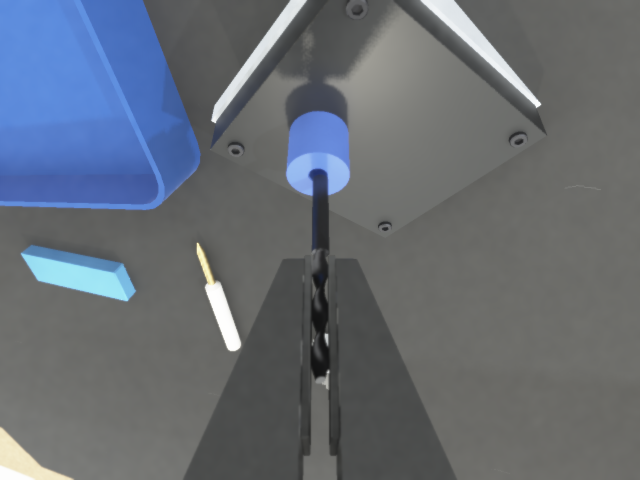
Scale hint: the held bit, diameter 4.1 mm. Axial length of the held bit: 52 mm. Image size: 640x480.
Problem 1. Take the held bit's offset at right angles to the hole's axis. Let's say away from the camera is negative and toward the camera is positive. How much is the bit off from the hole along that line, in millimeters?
-1 mm
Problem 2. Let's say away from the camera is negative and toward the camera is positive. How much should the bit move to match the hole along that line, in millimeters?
+1 mm
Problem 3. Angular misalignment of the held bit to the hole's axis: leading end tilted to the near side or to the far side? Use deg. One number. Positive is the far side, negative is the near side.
0.8
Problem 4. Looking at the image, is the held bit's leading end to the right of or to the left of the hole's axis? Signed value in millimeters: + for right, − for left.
1
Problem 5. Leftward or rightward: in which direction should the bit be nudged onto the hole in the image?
Leftward
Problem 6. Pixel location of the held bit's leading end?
[320, 178]
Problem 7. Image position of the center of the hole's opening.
[318, 175]
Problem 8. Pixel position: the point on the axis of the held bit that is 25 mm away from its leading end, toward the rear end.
[320, 260]
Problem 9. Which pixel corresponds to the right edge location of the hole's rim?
[327, 175]
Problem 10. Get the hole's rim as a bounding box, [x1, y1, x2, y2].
[309, 169, 327, 181]
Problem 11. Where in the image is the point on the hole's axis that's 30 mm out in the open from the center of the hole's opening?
[315, 277]
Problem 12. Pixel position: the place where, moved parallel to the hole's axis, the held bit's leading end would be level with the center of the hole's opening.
[320, 178]
